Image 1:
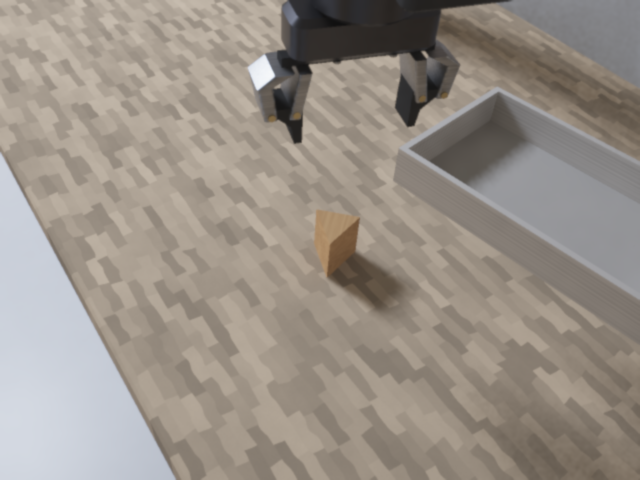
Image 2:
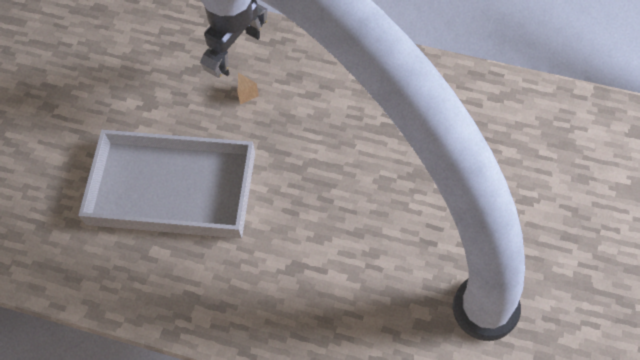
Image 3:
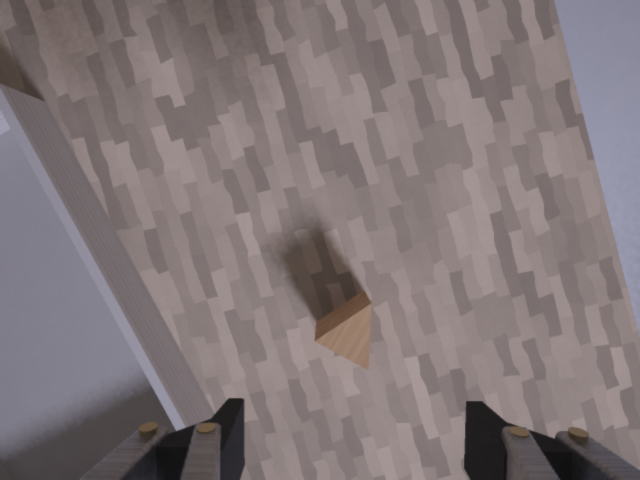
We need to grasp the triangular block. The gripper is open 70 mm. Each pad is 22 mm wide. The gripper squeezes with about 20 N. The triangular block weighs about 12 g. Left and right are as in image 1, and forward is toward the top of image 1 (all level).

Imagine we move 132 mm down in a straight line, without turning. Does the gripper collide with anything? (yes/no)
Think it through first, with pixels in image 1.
Path of the gripper's tip: (350, 124) to (335, 262)
Height above the table: 121 mm to -11 mm
After 122 mm, a finger hits the table at (288, 250).
Answer: yes
